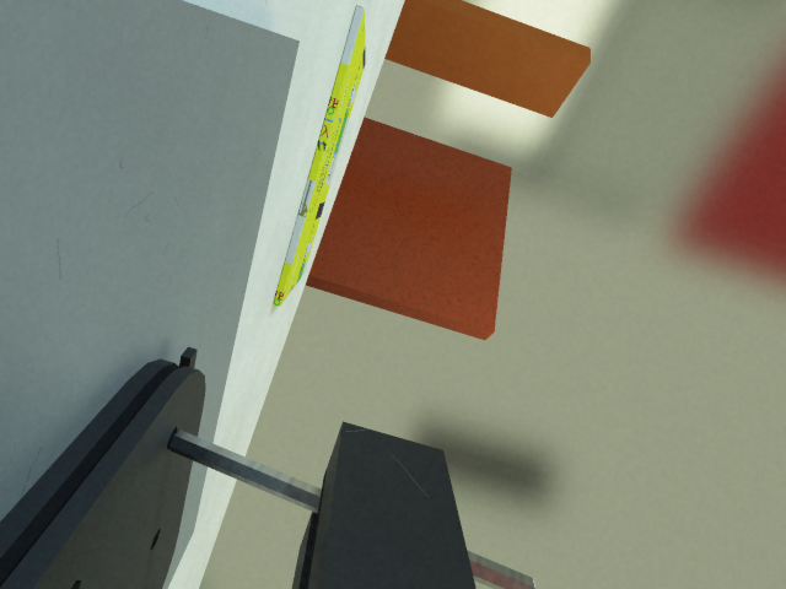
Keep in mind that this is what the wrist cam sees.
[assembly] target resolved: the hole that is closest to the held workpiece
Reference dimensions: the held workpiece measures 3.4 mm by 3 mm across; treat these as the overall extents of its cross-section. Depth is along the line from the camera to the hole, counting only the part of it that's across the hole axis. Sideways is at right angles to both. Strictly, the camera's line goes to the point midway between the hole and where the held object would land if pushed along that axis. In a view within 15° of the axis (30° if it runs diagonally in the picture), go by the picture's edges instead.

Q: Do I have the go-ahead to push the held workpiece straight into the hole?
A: No. Swing the held workpiece's rear end 6.9° up in the image and 8.6° away from the camera, pivoting on its tip. Turn it 9.5° counterclockwise, as seen from its rear end. Then push it straight in.

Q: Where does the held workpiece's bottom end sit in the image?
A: (174, 439)

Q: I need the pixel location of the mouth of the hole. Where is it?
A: (172, 438)

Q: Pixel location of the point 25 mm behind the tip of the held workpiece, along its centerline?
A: (320, 501)

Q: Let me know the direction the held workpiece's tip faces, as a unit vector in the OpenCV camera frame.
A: [-0.93, -0.35, 0.10]

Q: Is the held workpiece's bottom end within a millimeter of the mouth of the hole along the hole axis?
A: yes

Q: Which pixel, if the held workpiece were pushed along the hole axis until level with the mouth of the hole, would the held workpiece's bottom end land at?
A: (171, 439)
